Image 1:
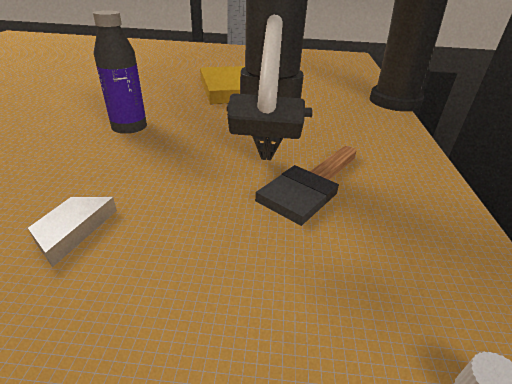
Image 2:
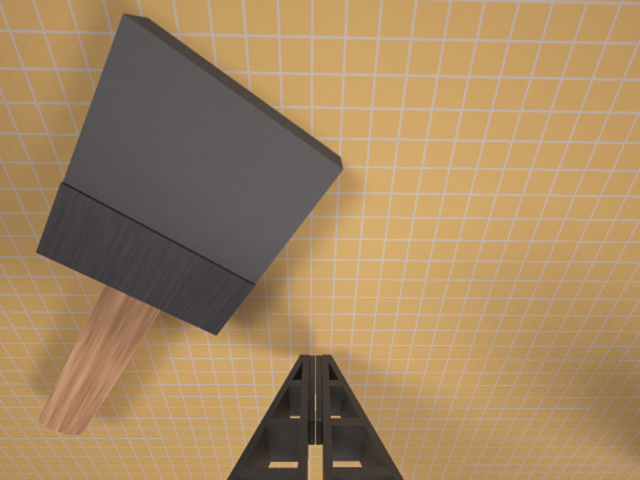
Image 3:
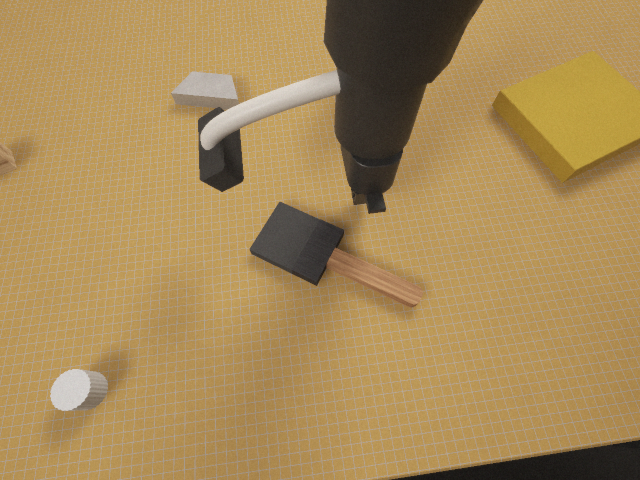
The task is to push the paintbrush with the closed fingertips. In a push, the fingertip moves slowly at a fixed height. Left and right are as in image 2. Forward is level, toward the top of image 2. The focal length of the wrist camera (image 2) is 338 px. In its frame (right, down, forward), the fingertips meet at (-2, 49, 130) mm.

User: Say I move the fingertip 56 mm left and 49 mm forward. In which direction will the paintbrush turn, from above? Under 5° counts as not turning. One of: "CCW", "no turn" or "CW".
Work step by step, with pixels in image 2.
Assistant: The push goes from (315, 367) to (136, 262).
In image 2, it goes mostly left.
The center of mass is at (152, 267).
The push's line passes through the center of mass.
Pushing left, through the center of mass, slides it with almost no turn.
Answer: no turn
